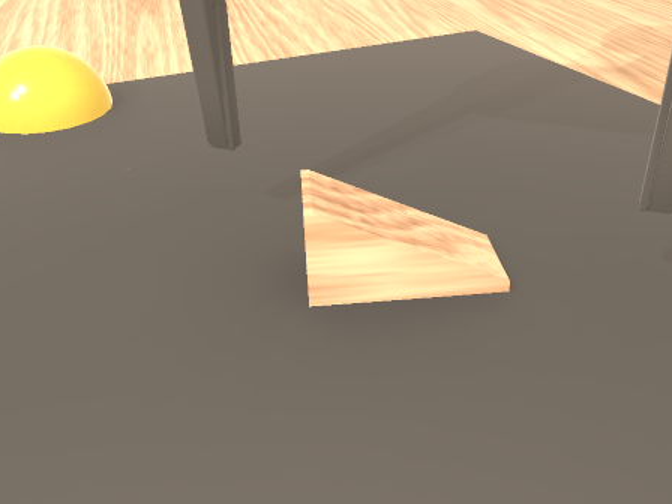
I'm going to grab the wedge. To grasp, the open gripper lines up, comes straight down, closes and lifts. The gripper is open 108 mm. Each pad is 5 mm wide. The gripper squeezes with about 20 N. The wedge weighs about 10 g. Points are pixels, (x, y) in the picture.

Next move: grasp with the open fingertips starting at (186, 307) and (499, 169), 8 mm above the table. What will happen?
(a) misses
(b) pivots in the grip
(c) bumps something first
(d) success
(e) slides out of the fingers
e
